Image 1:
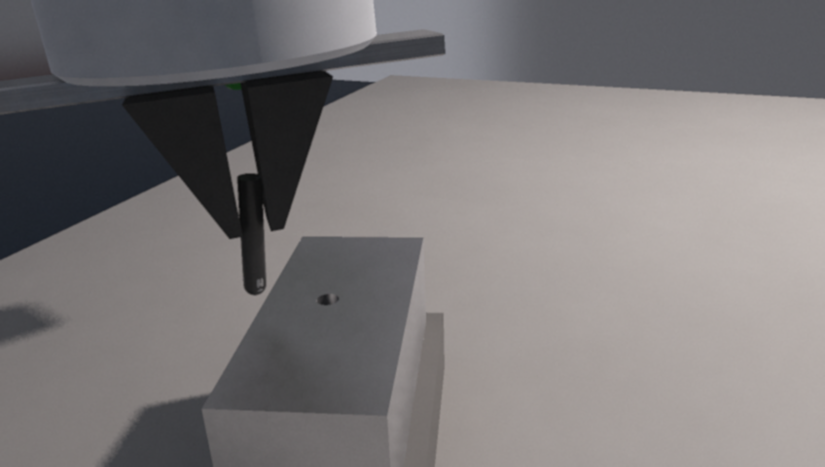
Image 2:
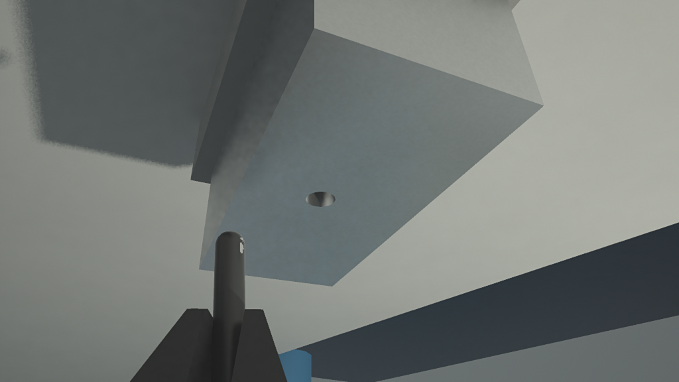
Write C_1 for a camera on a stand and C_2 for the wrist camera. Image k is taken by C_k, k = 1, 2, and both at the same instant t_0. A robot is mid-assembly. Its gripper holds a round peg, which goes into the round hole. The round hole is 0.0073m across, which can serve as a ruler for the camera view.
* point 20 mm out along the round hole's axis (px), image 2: [321, 276]
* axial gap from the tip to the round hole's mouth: 7.6 mm
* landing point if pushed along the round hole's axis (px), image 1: [258, 315]
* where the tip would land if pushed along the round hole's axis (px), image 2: [233, 205]
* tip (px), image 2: [230, 232]
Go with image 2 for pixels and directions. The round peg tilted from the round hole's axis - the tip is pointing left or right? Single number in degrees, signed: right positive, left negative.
-5
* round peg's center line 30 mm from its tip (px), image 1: [250, 200]
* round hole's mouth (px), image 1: [327, 299]
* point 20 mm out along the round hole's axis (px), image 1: [322, 242]
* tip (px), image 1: [255, 294]
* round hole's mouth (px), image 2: [320, 199]
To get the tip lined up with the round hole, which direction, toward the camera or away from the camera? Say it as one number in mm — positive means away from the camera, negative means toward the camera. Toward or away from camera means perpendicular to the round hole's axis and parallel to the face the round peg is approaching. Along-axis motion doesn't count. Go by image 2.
-4.8
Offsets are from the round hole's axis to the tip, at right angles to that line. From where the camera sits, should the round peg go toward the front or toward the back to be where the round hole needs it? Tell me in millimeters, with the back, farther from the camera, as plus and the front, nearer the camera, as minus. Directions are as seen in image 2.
-4.8 mm
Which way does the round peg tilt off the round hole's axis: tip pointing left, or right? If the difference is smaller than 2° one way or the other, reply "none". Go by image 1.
left
